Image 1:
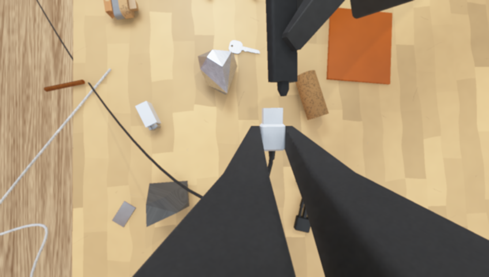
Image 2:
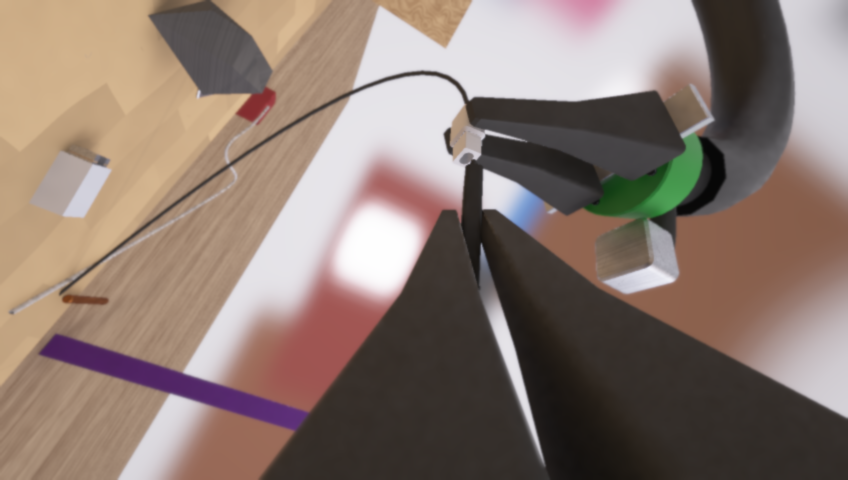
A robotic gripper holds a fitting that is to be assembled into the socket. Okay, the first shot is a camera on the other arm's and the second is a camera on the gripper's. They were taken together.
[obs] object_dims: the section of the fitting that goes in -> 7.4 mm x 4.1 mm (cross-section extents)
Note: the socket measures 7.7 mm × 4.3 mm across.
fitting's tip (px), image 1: (283, 96)
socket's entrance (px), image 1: (272, 108)
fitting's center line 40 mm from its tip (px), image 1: (281, 20)
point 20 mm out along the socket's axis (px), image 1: (272, 71)
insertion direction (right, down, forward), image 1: [0.01, 0.99, 0.15]
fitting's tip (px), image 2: (473, 162)
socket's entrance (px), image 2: (466, 158)
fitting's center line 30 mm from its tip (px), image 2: (470, 231)
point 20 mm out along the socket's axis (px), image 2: (464, 199)
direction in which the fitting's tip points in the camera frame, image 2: [0.10, -0.90, 0.43]
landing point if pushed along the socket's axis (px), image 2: (473, 148)
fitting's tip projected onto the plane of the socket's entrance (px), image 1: (283, 107)

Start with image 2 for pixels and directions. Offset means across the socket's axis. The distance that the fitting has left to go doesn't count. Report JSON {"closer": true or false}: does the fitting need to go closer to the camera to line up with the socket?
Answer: {"closer": false}

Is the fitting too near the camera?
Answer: Yes

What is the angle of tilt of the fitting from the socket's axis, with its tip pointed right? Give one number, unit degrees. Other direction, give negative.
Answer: 1

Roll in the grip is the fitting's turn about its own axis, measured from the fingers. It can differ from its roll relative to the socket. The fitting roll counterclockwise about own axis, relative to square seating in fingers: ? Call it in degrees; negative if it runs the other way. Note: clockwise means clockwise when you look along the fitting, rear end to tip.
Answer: 2

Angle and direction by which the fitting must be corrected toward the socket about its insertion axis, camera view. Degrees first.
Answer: 27° clockwise

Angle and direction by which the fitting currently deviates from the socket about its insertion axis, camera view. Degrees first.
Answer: 27° counterclockwise

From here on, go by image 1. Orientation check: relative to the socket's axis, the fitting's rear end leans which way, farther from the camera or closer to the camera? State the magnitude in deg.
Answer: 0°
